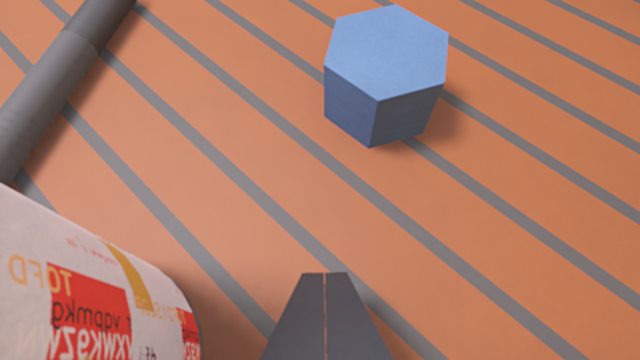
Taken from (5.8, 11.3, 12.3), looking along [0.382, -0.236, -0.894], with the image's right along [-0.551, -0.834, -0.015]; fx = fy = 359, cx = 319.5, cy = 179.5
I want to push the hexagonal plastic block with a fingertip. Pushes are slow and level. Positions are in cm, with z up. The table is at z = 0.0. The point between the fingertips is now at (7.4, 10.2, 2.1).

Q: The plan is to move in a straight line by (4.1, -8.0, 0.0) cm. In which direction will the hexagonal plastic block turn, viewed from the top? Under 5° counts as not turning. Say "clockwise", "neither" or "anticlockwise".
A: anticlockwise

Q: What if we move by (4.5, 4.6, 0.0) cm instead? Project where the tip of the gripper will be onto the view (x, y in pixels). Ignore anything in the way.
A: (111, 239)
